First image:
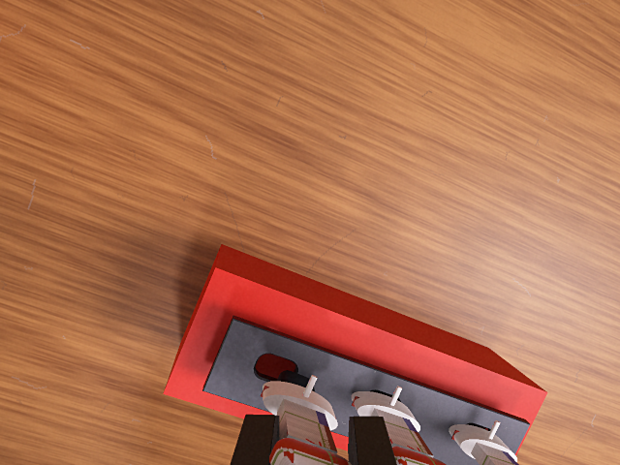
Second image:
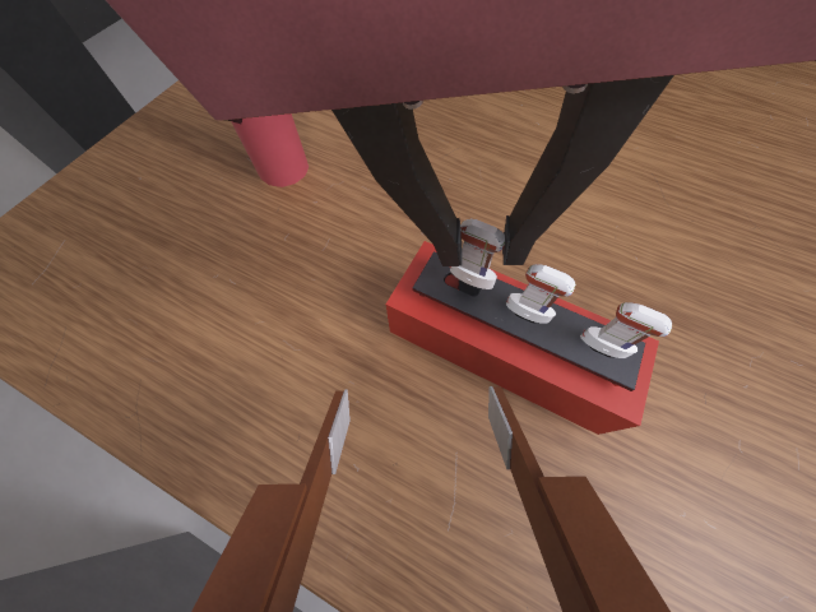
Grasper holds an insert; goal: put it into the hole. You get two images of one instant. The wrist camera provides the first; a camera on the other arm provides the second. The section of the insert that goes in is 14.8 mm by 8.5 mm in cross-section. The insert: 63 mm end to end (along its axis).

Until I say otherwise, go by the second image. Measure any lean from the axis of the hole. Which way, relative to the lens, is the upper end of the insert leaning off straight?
Away from the lens
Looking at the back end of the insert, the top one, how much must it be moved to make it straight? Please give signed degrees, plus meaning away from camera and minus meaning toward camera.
-2°
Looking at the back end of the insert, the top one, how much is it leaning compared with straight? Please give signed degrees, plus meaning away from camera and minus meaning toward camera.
+2°
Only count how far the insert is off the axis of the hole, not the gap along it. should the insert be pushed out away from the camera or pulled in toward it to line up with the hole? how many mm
pushed out away from the camera, 4 mm
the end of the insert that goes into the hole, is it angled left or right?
right
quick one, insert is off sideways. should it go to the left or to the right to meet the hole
to the left
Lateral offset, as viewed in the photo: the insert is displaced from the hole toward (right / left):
Right
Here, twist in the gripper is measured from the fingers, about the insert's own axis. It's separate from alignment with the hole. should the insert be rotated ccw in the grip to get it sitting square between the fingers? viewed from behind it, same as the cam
yes
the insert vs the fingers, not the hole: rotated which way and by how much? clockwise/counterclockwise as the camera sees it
clockwise, 24°
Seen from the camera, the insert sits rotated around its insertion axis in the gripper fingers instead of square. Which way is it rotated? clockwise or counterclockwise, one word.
clockwise
